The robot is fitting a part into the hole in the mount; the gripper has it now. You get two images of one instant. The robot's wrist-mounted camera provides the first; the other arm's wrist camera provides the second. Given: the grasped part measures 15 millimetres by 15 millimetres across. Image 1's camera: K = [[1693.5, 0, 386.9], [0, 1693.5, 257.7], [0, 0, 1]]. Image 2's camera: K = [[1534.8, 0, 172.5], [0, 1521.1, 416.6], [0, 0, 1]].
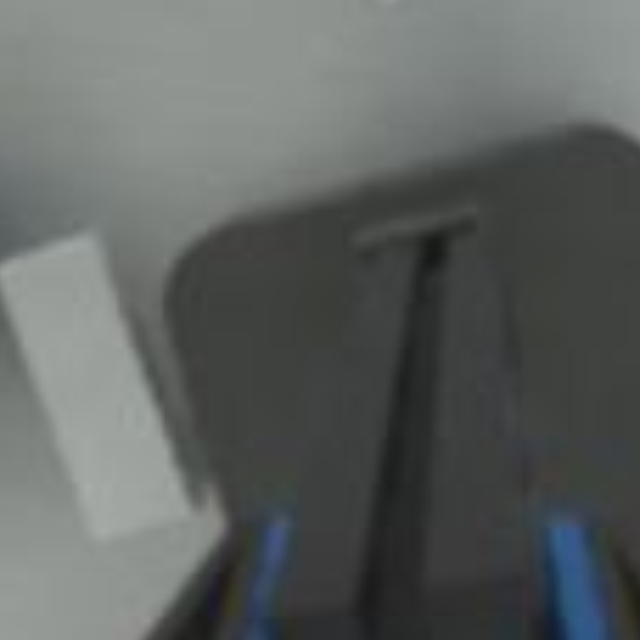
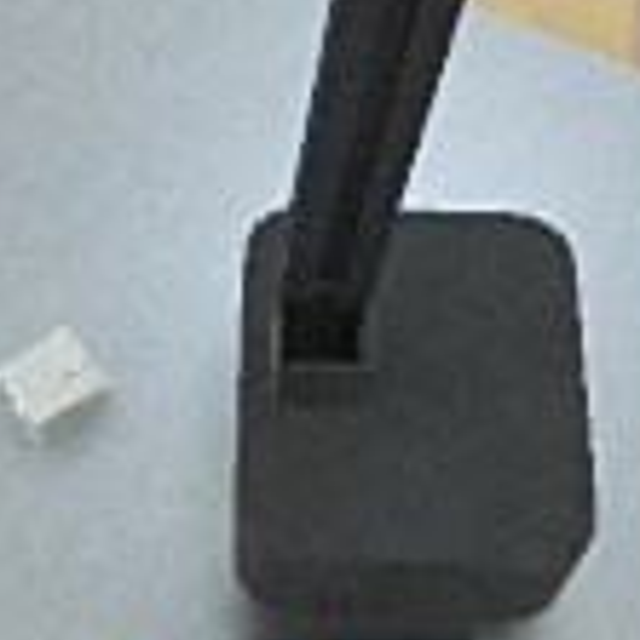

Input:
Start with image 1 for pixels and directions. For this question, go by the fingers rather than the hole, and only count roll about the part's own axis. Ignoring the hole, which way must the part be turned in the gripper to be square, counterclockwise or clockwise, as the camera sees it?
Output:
It must be turned clockwise in the gripper.

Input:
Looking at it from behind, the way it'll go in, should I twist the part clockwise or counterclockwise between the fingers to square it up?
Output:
clockwise

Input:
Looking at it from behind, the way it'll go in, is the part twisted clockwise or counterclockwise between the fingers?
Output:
counterclockwise

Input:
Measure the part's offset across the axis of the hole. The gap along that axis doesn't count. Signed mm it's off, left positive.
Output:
-2.1 mm

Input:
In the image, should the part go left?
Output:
Yes

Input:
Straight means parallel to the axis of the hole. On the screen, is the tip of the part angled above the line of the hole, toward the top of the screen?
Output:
Yes

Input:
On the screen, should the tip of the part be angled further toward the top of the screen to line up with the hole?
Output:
No

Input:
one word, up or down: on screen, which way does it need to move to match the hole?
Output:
down

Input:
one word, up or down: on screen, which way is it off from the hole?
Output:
up

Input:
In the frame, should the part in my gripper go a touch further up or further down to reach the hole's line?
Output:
down
